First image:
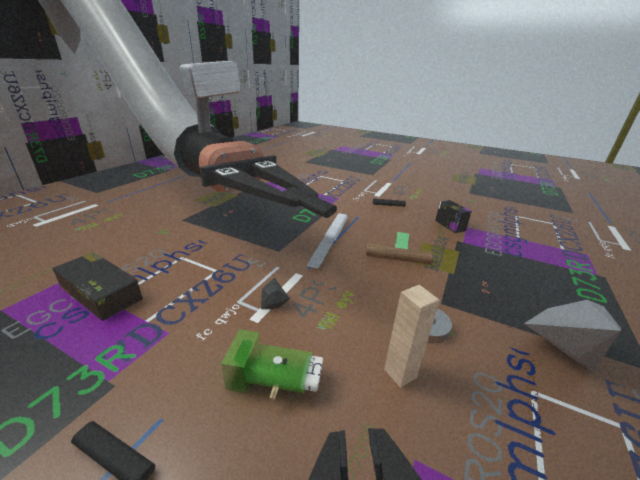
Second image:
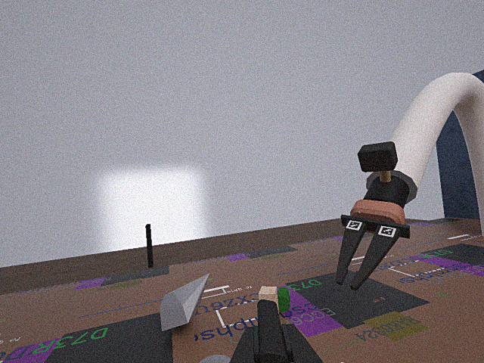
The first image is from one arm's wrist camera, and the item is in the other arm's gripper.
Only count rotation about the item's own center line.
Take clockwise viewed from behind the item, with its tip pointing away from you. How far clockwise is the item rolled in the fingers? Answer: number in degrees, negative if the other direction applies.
14
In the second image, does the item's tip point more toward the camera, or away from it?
Away
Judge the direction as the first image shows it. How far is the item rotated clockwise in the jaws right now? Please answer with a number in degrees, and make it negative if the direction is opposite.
-14
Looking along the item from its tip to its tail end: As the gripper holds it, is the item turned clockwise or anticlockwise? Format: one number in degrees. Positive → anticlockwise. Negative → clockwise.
14
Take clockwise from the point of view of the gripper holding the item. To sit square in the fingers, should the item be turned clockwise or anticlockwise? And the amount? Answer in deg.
14 degrees anticlockwise
